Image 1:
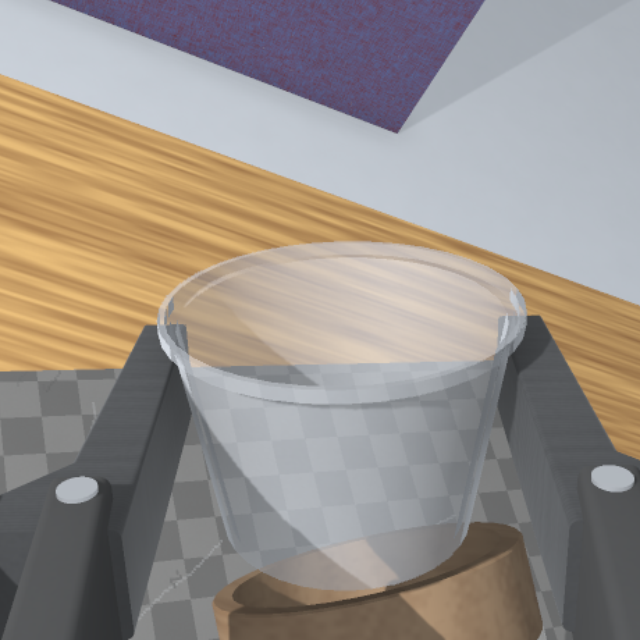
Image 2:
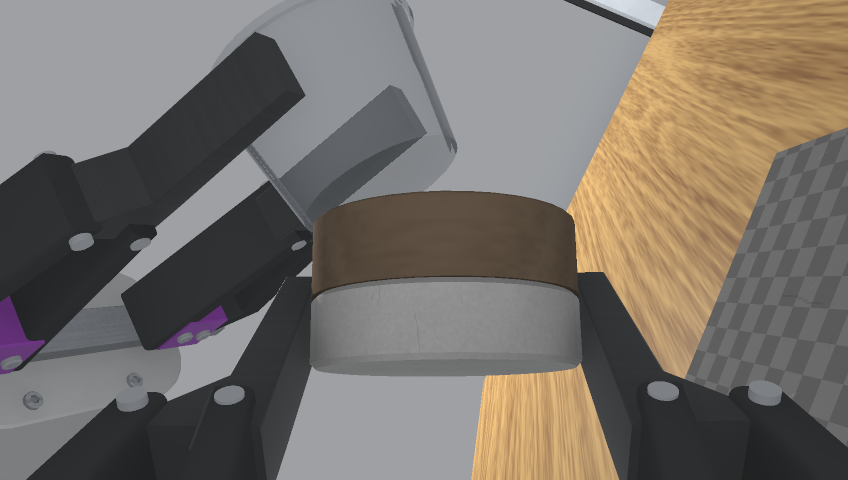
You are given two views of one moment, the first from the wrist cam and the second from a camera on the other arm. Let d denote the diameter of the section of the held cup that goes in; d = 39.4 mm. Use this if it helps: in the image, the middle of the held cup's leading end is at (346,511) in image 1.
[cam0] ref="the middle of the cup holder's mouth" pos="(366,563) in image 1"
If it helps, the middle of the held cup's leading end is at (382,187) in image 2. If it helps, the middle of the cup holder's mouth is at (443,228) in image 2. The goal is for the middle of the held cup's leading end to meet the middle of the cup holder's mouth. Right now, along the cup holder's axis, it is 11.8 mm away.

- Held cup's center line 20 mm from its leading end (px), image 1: (343,402)
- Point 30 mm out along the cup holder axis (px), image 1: (329,396)
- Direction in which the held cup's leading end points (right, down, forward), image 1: [0.03, 0.92, 0.40]
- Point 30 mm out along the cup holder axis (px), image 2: (441,98)
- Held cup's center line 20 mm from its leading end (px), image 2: (342,117)
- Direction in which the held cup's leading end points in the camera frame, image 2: [0.48, 0.84, -0.25]
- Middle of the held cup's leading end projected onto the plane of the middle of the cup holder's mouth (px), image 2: (382,237)
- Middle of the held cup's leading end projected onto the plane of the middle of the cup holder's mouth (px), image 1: (362,584)
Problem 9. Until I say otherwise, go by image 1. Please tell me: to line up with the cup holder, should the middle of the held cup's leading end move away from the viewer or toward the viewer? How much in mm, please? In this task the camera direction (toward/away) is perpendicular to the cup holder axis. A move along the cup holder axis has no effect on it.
Away, 15.7 mm
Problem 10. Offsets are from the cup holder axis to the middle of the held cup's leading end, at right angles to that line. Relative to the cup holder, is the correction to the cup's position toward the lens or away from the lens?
Away from the lens
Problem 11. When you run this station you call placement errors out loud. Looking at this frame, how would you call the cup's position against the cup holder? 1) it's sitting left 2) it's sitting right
1
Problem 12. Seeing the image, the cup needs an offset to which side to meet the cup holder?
The right
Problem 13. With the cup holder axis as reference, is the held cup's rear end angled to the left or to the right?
Right
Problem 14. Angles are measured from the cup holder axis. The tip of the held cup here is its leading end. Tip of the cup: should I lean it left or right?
Right.
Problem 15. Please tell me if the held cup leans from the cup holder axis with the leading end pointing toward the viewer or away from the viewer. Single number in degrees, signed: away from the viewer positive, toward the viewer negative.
27
